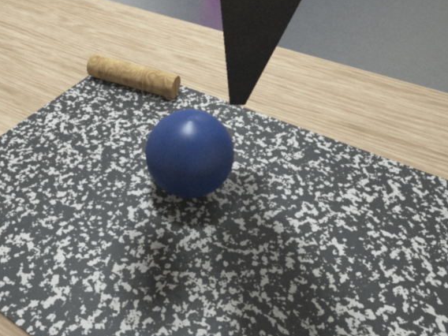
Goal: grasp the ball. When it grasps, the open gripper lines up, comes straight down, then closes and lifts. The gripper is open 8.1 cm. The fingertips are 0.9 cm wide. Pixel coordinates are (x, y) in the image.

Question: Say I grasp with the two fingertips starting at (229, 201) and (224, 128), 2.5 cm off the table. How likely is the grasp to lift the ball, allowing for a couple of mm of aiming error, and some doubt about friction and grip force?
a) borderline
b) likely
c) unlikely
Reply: c
